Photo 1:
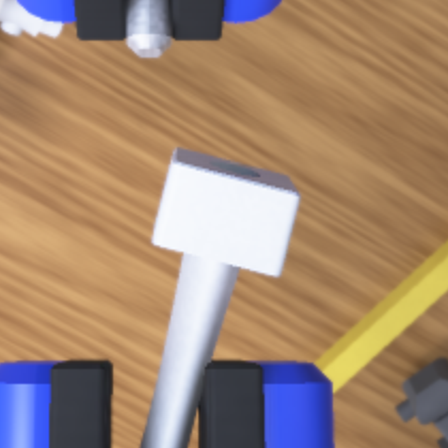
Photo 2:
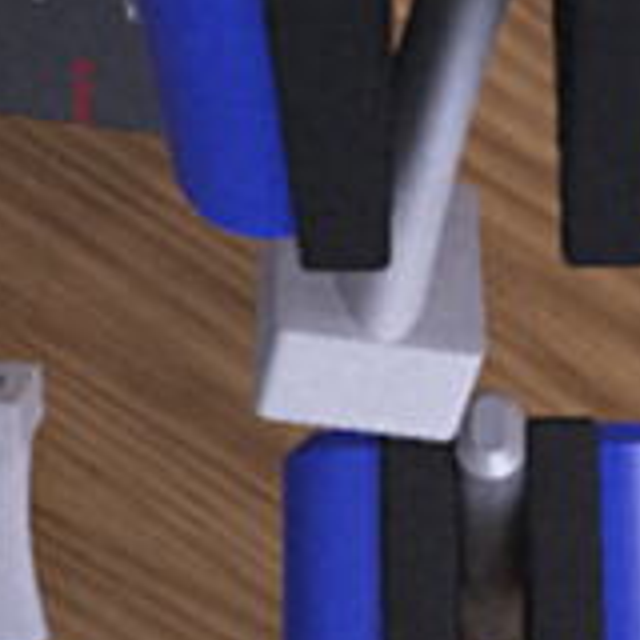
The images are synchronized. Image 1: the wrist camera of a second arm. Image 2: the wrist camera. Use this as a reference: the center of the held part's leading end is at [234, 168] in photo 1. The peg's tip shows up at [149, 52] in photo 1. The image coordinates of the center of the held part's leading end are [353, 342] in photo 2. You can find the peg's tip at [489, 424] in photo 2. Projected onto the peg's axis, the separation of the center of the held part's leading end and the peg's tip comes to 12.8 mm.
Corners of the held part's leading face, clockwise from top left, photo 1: [174, 145], [290, 175], [302, 194], [172, 160]
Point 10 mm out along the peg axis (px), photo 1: [149, 142]
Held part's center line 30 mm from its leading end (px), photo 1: [166, 437]
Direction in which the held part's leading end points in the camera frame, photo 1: [0.25, -0.97, 0.01]
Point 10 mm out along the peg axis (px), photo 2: [489, 362]
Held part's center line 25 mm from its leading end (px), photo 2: [435, 73]
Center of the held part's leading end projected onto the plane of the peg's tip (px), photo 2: [362, 422]
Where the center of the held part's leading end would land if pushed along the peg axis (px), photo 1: [232, 53]

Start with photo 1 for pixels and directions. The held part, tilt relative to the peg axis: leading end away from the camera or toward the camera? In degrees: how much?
Toward, 15°

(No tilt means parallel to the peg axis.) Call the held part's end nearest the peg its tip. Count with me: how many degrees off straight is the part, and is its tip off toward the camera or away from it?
15 degrees, toward the camera.

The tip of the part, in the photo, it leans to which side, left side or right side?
right

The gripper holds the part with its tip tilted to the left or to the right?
The tip is tilted to the right.

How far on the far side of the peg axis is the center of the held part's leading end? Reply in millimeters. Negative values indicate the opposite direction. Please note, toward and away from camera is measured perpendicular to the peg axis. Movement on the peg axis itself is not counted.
0.7

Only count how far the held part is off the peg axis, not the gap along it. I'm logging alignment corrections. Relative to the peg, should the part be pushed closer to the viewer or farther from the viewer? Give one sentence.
It should be pushed closer to the viewer.

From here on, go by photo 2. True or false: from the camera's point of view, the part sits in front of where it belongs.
False

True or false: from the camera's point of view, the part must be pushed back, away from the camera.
False
